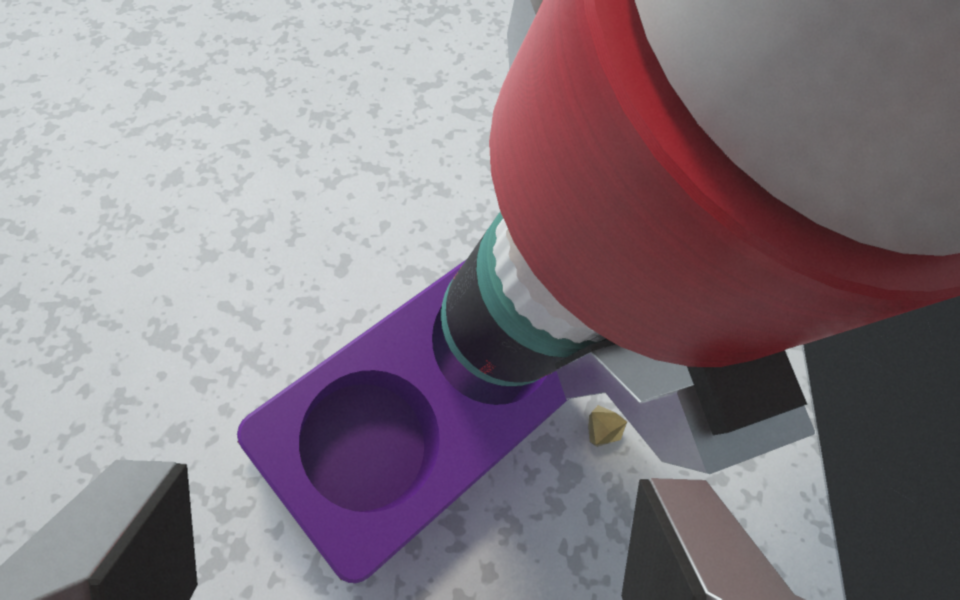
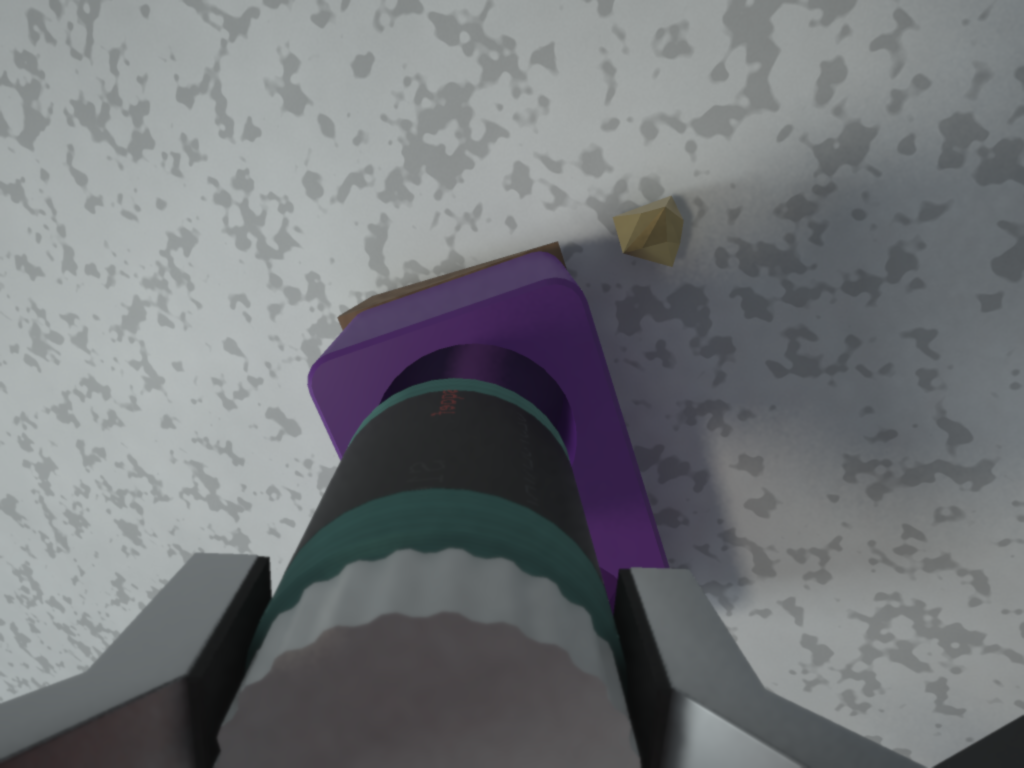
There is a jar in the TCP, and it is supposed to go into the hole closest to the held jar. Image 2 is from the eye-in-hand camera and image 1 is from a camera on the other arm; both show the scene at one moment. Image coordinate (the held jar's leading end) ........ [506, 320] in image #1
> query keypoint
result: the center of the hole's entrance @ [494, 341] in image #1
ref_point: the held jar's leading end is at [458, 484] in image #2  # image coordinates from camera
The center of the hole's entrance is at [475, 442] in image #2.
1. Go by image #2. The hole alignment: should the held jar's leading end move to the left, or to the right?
Right

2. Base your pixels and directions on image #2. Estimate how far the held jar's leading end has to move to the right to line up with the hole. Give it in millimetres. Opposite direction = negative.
+3.2
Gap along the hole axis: 22.1 mm
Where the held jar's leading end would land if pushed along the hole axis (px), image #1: [490, 334]

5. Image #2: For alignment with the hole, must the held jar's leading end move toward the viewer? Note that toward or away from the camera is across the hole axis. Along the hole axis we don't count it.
Yes
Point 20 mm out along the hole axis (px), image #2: [473, 477]

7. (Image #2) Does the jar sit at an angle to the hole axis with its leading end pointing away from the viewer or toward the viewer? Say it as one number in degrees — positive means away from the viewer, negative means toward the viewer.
0
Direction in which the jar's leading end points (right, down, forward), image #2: [-0.03, -0.31, 0.95]
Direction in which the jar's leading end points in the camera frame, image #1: [-0.26, 0.29, 0.92]
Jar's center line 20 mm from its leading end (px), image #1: [523, 305]
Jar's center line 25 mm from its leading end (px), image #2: [452, 543]
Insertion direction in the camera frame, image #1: [-0.26, 0.29, 0.92]

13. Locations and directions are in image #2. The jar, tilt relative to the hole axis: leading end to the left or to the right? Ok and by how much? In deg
0 degrees
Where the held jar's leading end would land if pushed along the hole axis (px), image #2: [462, 445]

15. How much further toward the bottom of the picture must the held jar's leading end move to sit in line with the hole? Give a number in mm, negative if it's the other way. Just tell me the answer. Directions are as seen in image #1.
+2.8

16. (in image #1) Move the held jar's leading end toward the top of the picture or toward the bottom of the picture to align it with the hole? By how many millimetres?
2.8 mm down
